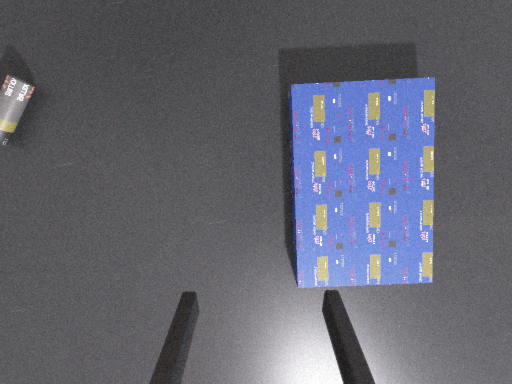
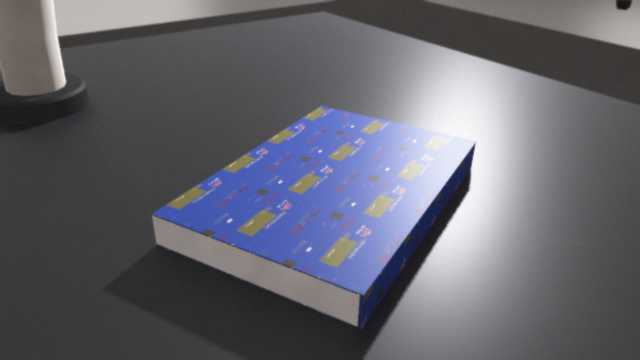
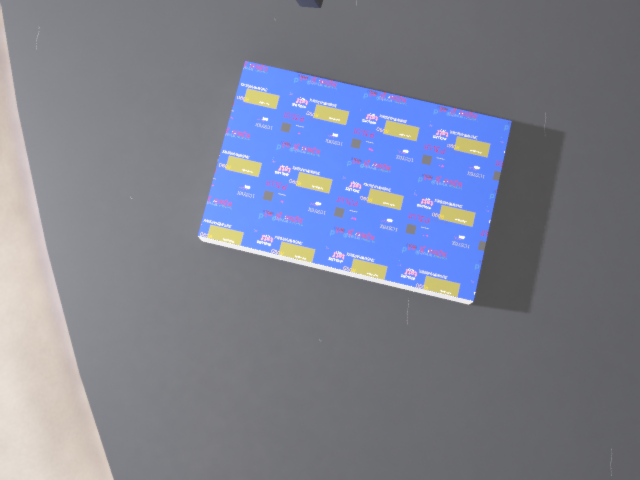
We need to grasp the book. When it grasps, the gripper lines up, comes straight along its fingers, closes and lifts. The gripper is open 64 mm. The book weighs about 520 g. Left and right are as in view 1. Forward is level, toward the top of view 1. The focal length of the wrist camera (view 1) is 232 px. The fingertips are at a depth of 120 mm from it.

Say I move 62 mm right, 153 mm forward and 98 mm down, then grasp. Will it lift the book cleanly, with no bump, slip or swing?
No
